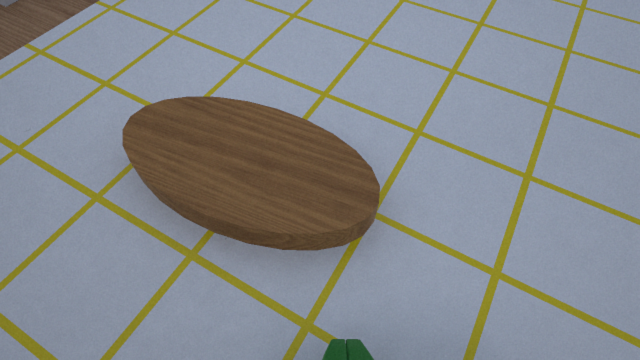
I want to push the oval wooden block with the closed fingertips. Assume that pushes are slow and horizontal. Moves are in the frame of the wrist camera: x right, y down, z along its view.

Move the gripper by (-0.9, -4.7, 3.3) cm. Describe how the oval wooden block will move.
It slides, and turns counterclockwise by about 10° (seen from above).

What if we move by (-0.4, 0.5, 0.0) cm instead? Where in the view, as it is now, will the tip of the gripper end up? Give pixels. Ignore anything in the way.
(333, 358)

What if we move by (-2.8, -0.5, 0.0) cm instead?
(264, 328)

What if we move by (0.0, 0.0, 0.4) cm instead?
(344, 339)
